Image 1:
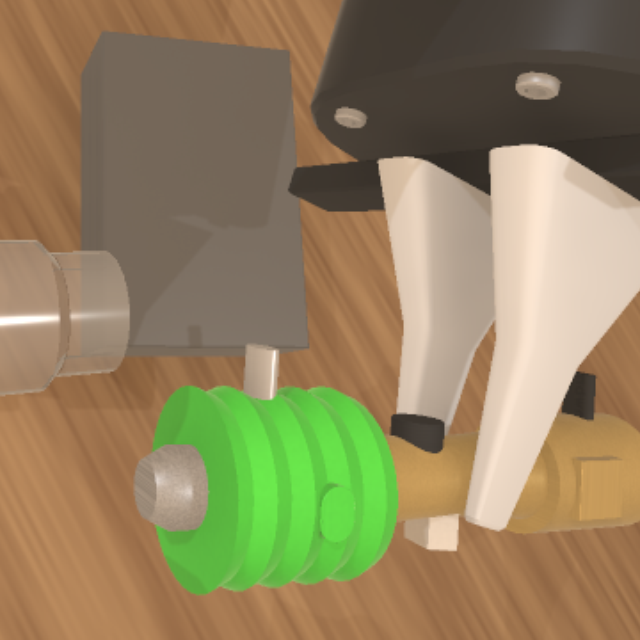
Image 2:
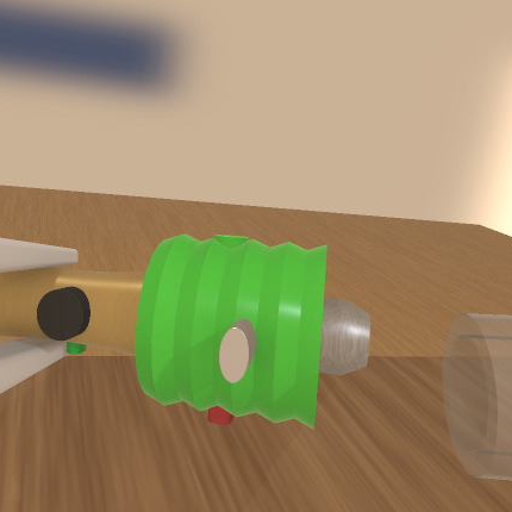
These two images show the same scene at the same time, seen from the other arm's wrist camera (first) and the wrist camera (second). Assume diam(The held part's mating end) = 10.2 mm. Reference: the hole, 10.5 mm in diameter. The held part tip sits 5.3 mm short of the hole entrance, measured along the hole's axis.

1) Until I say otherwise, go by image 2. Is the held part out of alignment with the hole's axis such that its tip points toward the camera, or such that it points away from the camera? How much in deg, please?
Toward, 4 deg

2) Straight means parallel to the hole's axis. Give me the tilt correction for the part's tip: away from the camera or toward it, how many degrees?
Away from the camera, 4°

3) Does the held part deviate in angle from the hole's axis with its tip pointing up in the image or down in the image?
Down

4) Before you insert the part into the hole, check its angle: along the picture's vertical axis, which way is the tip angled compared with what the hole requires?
Down

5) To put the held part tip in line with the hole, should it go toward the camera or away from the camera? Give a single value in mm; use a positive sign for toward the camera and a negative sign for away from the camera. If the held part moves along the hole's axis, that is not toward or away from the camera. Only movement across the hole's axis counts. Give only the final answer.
21.5

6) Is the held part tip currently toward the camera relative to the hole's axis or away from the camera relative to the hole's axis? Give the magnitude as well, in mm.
Away, 21.5 mm
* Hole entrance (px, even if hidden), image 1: [105, 311]
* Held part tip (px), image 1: [144, 488]
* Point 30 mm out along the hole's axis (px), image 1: [308, 300]
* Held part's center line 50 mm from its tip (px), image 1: [460, 474]
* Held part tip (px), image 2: [367, 339]
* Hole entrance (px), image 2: [466, 392]
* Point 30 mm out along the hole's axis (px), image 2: [151, 372]
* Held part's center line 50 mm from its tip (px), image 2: [35, 301]
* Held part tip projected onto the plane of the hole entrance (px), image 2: [408, 341]
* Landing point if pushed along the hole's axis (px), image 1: [105, 494]
